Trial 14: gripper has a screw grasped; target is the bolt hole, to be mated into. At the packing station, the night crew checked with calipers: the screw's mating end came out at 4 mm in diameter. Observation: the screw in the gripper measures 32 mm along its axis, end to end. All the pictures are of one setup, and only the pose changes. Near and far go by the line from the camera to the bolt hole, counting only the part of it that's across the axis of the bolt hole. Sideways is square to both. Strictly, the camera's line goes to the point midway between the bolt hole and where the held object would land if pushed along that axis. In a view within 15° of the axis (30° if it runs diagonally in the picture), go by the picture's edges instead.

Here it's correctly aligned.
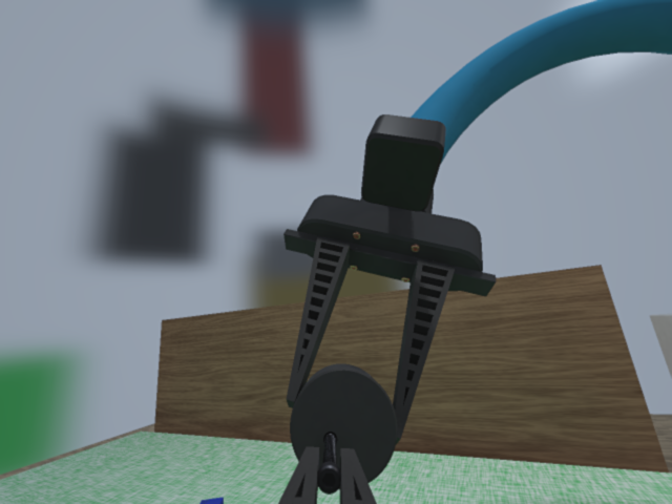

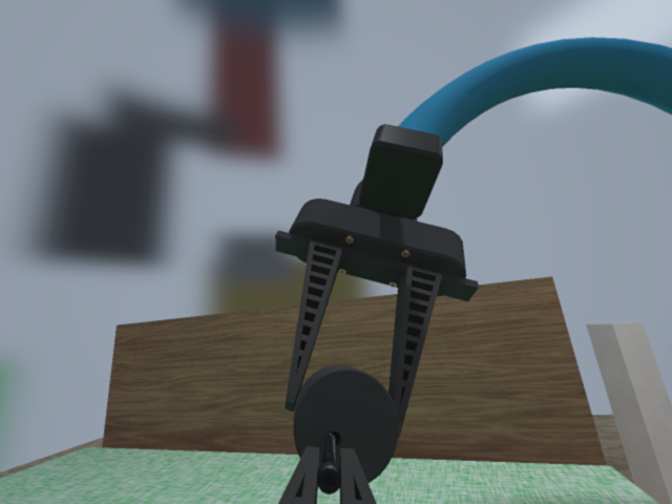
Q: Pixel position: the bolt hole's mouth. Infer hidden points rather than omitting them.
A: (334, 439)
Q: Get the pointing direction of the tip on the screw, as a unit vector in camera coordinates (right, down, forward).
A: [0.01, 0.30, 0.95]

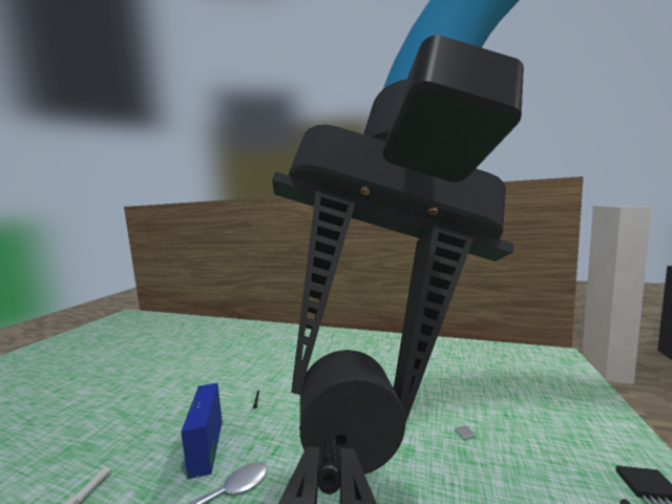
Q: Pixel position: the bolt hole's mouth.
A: (340, 440)
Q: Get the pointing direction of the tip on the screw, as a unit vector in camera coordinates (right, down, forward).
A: [0.01, 0.30, 0.95]

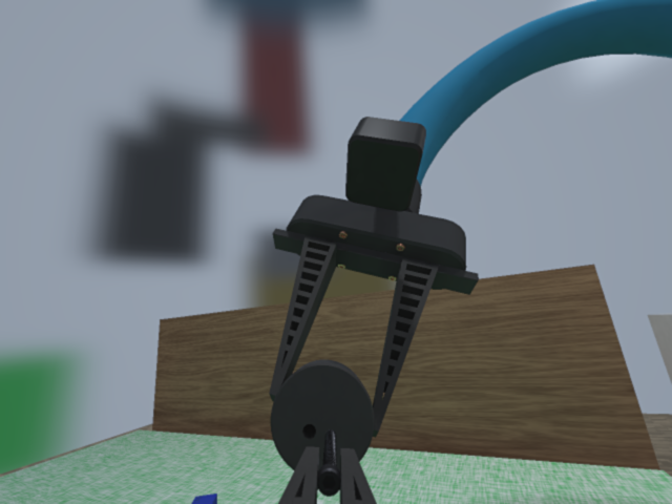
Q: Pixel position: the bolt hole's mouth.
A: (309, 431)
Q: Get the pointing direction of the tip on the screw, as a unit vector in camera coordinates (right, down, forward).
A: [0.01, 0.24, 0.97]

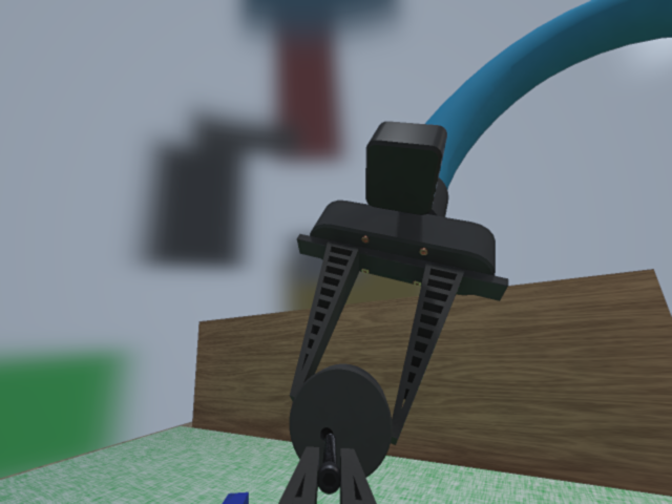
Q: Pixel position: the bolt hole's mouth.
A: (326, 435)
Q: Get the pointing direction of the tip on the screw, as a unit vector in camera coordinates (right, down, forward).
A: [0.01, 0.30, 0.95]

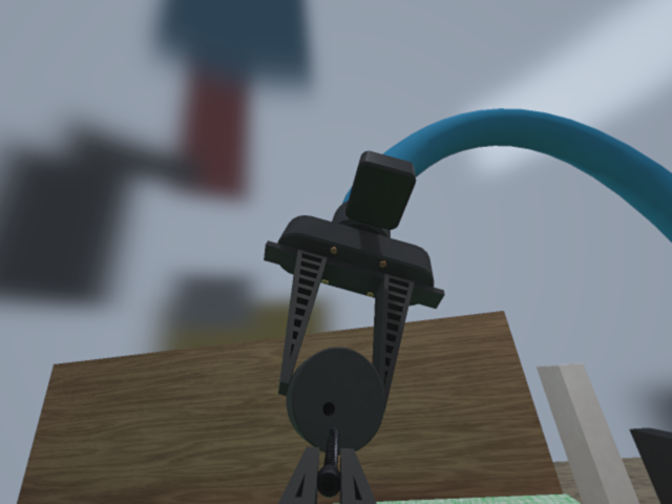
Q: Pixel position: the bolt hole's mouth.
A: (329, 409)
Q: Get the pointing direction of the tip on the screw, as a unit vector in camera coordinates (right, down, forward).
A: [0.05, 0.21, 0.98]

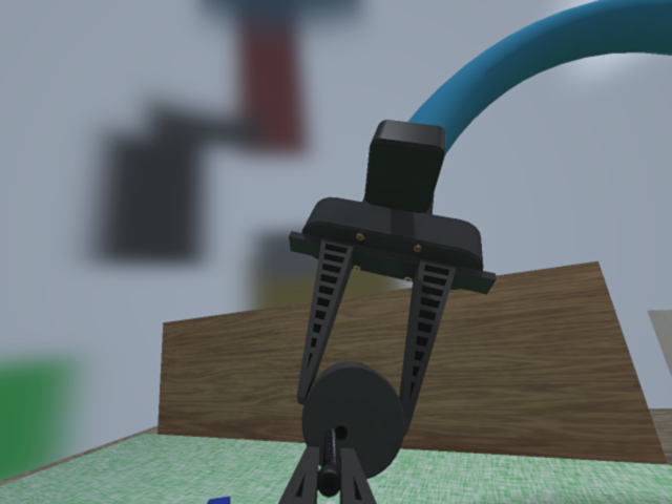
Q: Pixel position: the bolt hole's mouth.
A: (340, 433)
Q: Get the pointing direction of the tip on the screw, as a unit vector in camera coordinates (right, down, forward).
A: [0.01, 0.22, 0.98]

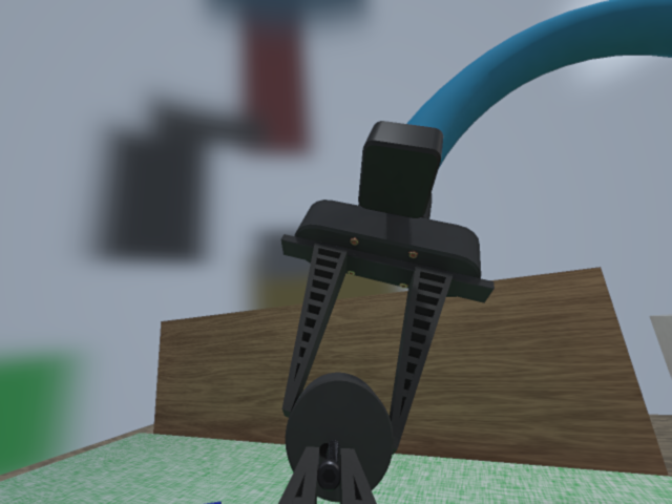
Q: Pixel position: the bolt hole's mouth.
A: (326, 451)
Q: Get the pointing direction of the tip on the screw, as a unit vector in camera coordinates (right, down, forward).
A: [0.05, 0.37, 0.93]
